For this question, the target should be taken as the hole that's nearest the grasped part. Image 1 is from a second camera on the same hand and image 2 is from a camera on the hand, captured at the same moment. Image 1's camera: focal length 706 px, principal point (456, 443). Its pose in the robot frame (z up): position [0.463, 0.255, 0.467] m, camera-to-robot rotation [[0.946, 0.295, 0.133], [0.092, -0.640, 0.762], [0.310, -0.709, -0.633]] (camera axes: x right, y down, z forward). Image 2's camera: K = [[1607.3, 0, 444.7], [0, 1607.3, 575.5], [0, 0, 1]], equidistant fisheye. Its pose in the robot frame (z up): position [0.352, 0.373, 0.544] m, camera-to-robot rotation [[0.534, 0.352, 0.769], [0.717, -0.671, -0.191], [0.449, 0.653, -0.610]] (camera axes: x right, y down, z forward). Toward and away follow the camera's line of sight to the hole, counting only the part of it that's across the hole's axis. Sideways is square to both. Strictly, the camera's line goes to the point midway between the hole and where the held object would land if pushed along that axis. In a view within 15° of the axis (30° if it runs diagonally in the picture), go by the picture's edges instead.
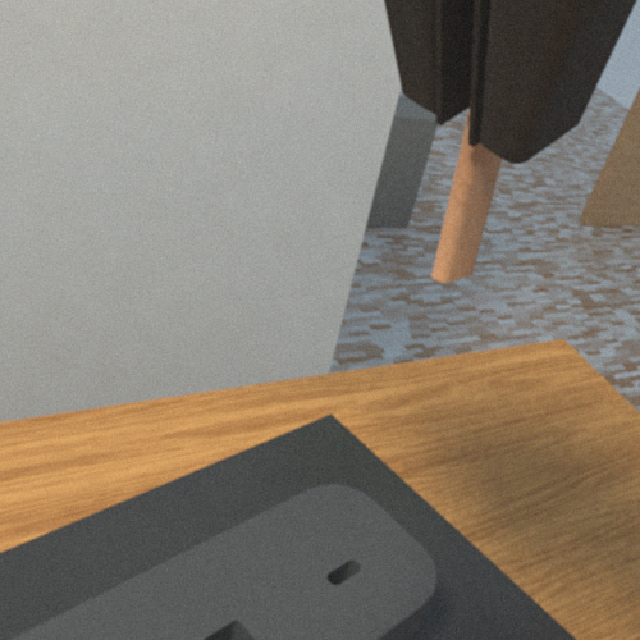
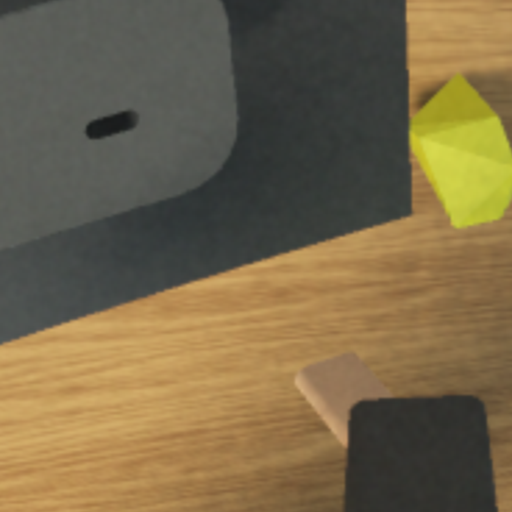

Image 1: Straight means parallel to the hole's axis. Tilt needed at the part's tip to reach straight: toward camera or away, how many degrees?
Away, 4°
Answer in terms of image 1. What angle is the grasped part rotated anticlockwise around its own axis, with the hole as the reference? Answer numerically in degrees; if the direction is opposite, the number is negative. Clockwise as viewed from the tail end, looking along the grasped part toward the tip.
1
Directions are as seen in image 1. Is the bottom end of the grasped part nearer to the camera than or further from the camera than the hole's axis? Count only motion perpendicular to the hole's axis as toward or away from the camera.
Further
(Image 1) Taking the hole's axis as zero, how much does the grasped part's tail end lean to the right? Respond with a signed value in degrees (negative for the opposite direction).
-5
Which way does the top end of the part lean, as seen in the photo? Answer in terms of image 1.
Left
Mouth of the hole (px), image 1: (344, 572)
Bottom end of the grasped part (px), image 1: (452, 274)
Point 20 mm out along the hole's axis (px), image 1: (368, 504)
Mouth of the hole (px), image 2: (112, 124)
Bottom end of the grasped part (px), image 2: (327, 370)
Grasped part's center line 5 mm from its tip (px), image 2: (346, 393)
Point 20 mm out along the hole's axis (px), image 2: (158, 194)
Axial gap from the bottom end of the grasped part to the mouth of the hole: 65.0 mm
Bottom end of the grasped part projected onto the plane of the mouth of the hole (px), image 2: (138, 103)
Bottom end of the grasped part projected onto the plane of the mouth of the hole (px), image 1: (352, 555)
